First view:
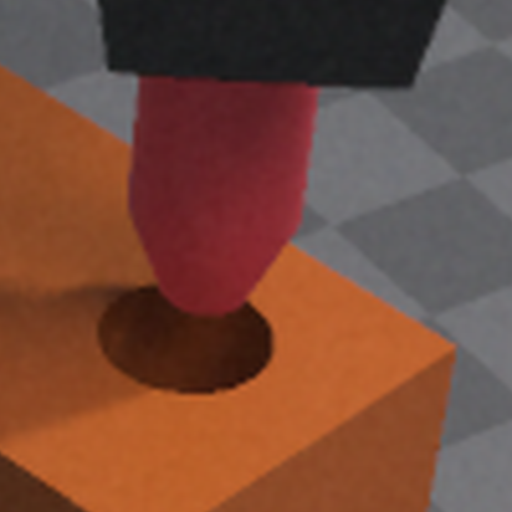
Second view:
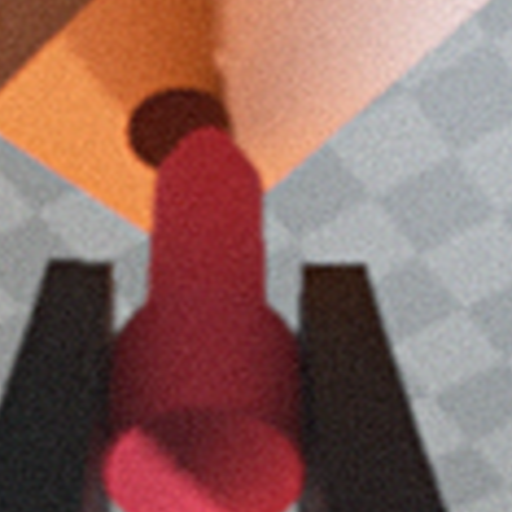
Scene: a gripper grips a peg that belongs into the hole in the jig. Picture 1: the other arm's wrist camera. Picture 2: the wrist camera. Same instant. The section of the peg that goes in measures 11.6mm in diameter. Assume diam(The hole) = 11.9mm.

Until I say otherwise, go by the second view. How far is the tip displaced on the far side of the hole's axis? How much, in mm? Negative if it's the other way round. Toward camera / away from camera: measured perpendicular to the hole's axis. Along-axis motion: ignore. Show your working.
The second view: tip at (208, 150), hole at (180, 132)
The first view: tip at (204, 285), hole at (186, 337)
Let g be the gap along the axis, d the offset away from the second view's camera, and s the offset to the right in the second view
s ≈ 3.0 mm
In the second view it looks 2.1 mm out along the axis: 0.58 g + 0.81 d - 0.01 s = 2.1
In the first view it looks 3.5 mm out along the axis: 0.79 g + 0.08 d + 0.61 s = 3.5
Solving: g = 2.0 mm, d = 1.2 mm
Answer: +1.2
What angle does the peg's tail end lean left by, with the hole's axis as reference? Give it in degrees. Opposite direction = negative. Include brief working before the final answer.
Tip at (208, 150)
30 mm back along its center line: (206, 343)
If it were straight, that would be at (223, 345)
The difference has a component of 17.6 px left
At about 11.01 px/mm, that's 17.6 / 11.01 = 1.6 mm
Its tail end leans asin(1.6 / 30) = 3° that way, so its tip points right
Answer: +3
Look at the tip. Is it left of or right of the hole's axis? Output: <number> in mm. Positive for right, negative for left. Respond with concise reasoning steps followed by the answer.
Tip at (208, 150), hole at (180, 132)
Gap along the axis ≈ 2.0 mm
Pushed straight in, it lands at (208, 139)
Its miss has a component of 27.4 px right
Scale that way ≈ 9.21 px/mm
Offset = 27.4 / 9.21 = 3.0 mm
Answer: +3.0
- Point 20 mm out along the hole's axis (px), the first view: (216, 86)
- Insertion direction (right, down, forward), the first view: [-0.03, 0.65, 0.76]
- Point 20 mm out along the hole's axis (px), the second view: (186, 251)
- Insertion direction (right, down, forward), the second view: [-0.05, -0.56, 0.82]
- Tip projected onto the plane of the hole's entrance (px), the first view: (202, 309)
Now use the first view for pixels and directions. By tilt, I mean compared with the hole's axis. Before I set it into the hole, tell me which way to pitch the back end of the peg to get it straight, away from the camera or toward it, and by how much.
Away from the camera by 3°
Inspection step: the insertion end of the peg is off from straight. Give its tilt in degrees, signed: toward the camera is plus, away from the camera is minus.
-3°
